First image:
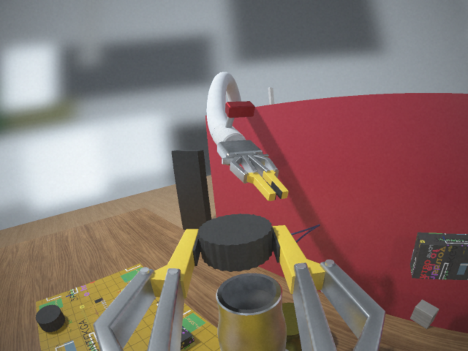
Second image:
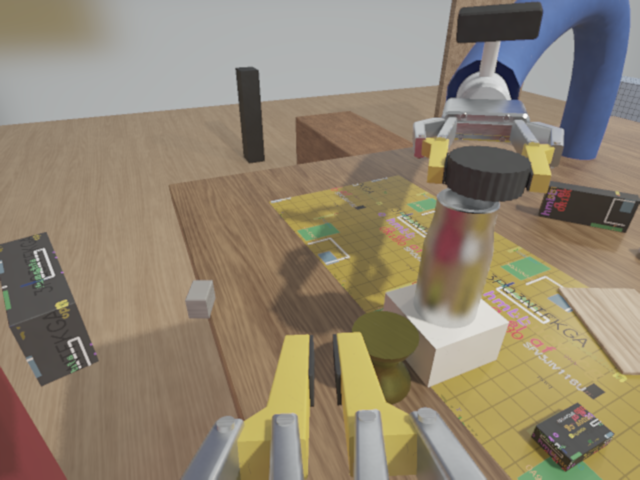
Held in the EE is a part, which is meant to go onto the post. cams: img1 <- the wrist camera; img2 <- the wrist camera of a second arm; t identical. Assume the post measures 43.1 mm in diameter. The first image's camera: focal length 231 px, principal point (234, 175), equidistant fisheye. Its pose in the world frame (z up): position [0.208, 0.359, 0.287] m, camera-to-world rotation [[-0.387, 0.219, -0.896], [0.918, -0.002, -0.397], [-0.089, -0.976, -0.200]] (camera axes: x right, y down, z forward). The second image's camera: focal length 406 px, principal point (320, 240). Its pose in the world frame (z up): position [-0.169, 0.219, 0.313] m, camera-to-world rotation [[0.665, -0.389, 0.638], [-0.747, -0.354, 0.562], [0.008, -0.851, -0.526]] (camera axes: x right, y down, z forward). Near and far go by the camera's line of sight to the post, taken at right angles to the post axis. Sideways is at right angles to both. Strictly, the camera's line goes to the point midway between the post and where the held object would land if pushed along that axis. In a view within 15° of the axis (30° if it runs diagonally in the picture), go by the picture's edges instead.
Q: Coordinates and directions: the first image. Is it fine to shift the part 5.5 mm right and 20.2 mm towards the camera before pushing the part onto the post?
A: Yes. It's already straight, so go ahead.
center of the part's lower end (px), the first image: (237, 251)
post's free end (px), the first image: (249, 291)
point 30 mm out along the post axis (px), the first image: (245, 252)
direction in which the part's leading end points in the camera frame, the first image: [0.09, 0.98, 0.20]
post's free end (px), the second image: (468, 198)
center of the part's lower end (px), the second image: (482, 185)
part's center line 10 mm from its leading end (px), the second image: (486, 170)
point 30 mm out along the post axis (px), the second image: (477, 158)
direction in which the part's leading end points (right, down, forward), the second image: [-0.01, 0.85, 0.53]
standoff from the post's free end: 19.7 mm
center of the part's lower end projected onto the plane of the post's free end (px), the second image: (476, 212)
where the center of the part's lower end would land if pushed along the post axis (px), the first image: (239, 274)
